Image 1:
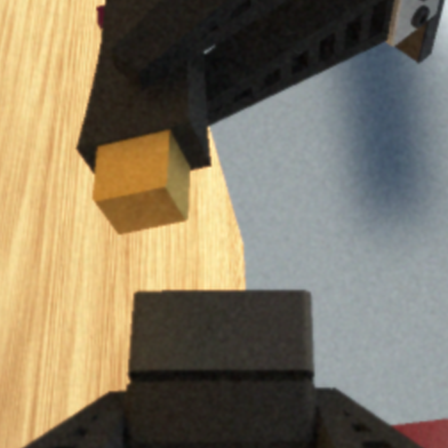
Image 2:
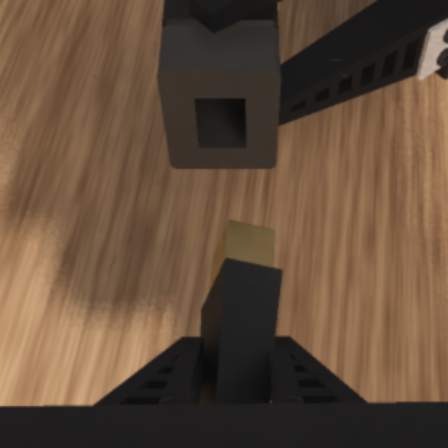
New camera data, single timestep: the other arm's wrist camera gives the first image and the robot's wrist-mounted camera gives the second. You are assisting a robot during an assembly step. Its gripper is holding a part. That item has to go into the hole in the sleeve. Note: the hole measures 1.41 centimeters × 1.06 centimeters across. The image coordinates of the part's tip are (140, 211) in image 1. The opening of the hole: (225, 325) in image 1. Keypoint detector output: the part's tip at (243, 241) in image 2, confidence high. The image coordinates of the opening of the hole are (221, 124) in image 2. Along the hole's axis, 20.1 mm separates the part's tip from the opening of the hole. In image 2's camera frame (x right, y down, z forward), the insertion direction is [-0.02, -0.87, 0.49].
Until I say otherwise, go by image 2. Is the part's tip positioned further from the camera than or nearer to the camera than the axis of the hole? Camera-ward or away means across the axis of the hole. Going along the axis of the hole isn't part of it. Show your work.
Image 2: tip at (243, 241), hole at (221, 124)
Image 1: tip at (140, 211), hole at (225, 325)
Let g be the gap along the axis, d the offset away from image 2's camera, and s the offset to the right in image 2
s ≈ 4.9 mm
In image 2 it looks 24.4 mm out along the axis: 0.69 g + 0.72 d - 0.02 s = 24.4
In image 1 it looks -15.0 mm across the axis (right is positive): -1.0 d - 0.08 s = -15.0
Solving: g = 20.3 mm, d = 14.6 mm
=> further

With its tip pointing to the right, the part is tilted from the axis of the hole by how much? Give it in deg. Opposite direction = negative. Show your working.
Tip at (243, 241)
30 mm back along its center line: (233, 367)
If it were straight, that would be at (243, 366)
The difference has a component of 10.2 px to the left
At about 5.12 px/mm, that's 10.2 / 5.12 = 2.0 mm
Its rear end leans asin(2.0 / 30) = 4° that way, so its tip points to the right
=> 4

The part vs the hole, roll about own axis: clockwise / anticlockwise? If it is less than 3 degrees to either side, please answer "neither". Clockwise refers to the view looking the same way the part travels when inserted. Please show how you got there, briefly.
Across its tip, its midline runs from (221, 236) to (264, 246)
Matched to the hole, that would run from (221, 240) to (265, 242)
So it's rolled about 16° clockwise
=> clockwise

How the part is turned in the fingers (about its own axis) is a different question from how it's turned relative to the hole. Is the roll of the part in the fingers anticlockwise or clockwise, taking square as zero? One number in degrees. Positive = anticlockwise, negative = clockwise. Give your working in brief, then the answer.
Across its tip, its midline runs from (221, 236) to (264, 246)
Square in the fingers, that would run from (221, 240) to (265, 242)
So it's rolled about 16° clockwise
=> -16

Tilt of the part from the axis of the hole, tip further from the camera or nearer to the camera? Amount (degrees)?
nearer, 1 degree

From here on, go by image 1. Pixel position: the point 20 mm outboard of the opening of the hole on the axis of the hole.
(226, 226)

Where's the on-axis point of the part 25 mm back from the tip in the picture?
(148, 108)

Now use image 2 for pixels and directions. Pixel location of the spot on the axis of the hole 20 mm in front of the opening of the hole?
(219, 197)

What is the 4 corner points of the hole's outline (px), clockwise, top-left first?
(194, 98), (245, 98), (246, 147), (198, 147)

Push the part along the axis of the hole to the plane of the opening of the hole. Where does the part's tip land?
(243, 171)

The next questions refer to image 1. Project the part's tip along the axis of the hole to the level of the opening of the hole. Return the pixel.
(133, 313)
